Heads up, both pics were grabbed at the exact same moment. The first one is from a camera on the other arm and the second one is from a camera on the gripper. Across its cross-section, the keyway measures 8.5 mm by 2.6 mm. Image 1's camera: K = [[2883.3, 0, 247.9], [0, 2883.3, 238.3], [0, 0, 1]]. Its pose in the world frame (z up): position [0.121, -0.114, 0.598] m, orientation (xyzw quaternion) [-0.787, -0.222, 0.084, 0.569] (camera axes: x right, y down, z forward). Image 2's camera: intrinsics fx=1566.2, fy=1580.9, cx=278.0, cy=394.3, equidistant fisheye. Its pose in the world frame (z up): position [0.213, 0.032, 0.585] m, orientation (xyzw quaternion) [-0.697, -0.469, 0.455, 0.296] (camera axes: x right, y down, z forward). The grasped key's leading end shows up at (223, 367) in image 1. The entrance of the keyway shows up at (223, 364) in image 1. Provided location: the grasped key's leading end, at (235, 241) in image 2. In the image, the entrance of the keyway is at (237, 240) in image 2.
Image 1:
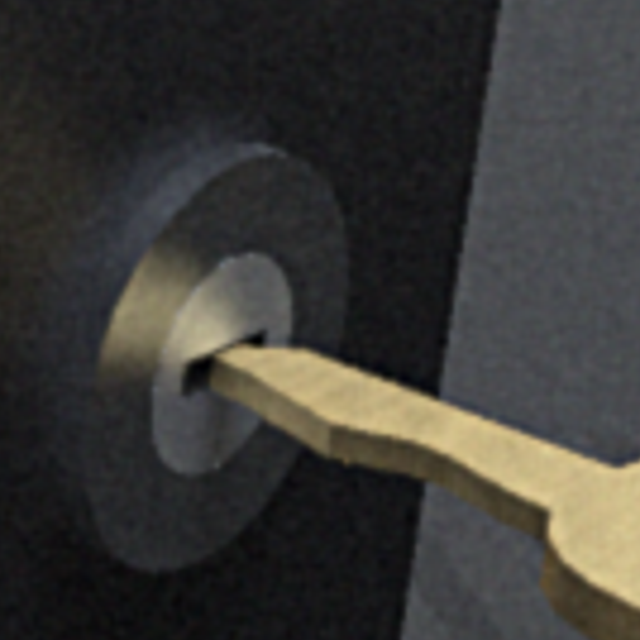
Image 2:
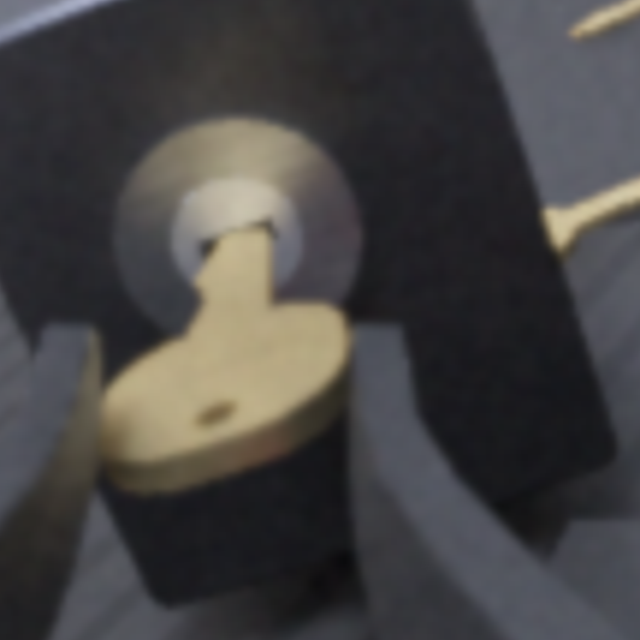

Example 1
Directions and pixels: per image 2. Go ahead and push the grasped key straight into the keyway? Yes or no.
Yes. It's lined up and straight, so slide it straight in.
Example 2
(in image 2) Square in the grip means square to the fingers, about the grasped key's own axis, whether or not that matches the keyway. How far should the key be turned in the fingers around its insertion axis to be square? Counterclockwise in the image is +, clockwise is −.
-20.9°
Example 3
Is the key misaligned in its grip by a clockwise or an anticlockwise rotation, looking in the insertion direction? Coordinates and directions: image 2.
Anticlockwise
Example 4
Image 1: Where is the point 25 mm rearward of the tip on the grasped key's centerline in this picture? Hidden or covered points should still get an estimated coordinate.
(584, 508)
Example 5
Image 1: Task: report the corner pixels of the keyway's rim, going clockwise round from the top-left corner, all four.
(183, 361), (266, 328), (261, 367), (178, 402)
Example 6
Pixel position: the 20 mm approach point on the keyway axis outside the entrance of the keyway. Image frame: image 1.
(507, 475)
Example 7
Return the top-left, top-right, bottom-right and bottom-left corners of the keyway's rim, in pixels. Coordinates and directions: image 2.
(195, 242), (269, 215), (278, 237), (204, 264)
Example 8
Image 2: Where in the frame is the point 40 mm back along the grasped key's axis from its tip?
(223, 412)
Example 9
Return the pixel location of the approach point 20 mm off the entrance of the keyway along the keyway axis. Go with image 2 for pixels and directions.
(231, 314)
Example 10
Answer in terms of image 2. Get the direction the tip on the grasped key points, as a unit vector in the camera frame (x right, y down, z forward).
[0.00, -0.44, 0.90]
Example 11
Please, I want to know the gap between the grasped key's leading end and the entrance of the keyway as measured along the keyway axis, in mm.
0.2 mm
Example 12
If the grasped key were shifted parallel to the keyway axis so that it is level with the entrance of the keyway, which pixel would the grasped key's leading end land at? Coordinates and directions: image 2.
(235, 241)
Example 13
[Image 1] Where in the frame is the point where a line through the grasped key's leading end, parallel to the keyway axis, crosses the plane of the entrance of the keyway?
(221, 366)
